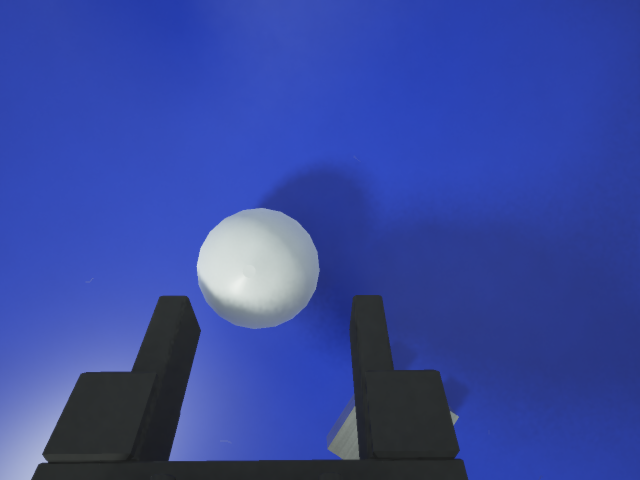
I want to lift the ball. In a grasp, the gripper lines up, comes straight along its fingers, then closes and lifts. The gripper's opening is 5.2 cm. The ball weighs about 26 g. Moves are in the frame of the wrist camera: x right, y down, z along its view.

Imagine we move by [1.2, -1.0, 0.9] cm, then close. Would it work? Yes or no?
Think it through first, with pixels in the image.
Open fingertips: [237, 280] and [381, 280]
Their height above the table: 2.5 cm
Way in: a finger hits the ball at [229, 315].
Answer: No

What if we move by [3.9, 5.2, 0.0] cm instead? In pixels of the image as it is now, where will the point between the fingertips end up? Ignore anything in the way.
[389, 468]

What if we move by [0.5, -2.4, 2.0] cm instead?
[291, 242]
